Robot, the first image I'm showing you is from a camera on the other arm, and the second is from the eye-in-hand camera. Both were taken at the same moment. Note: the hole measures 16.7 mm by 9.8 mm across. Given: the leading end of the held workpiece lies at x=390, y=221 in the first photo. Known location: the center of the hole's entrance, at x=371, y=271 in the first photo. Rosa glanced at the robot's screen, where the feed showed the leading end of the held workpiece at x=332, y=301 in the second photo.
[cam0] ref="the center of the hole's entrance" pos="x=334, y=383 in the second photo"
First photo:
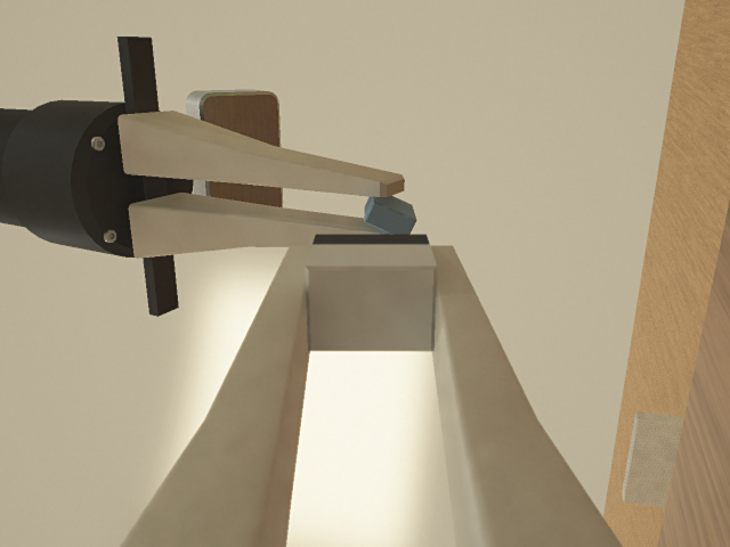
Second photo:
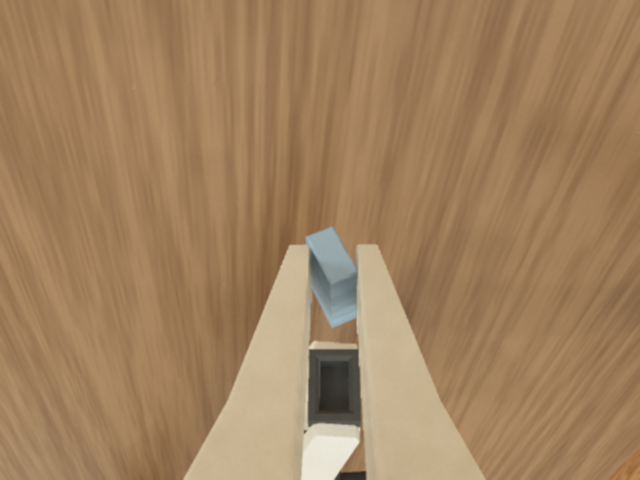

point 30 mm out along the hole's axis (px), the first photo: x=371, y=237
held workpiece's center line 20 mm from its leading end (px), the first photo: x=388, y=207
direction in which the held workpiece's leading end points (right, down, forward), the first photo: [0.00, 0.30, -0.95]
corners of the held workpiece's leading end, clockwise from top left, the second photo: x=312, y=285, x=333, y=277, x=354, y=317, x=332, y=326
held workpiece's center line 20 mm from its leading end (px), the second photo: x=331, y=262
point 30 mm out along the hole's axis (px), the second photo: x=334, y=349
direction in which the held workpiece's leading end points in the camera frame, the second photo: [0.02, 0.54, 0.84]
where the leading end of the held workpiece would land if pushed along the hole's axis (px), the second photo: x=333, y=367
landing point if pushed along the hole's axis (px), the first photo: x=396, y=272

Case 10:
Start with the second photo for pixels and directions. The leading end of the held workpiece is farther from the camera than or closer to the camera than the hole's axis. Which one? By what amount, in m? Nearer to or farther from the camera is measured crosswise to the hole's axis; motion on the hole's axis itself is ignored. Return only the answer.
farther, 0.0057 m

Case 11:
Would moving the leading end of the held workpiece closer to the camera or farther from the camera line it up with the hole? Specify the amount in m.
closer, 0.0057 m

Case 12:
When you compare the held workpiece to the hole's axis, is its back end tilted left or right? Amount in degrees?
left, 1°

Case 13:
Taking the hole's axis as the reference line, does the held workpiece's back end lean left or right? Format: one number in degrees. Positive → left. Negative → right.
+1

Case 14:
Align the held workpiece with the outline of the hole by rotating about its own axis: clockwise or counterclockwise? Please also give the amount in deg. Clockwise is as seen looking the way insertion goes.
clockwise, 25°

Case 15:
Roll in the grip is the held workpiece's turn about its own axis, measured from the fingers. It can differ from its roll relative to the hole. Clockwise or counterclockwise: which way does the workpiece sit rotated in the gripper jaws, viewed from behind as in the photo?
Counterclockwise

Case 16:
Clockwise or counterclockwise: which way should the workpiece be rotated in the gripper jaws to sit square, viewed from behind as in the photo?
Clockwise

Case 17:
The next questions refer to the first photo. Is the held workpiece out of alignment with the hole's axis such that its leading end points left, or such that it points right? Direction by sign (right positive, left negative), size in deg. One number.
0
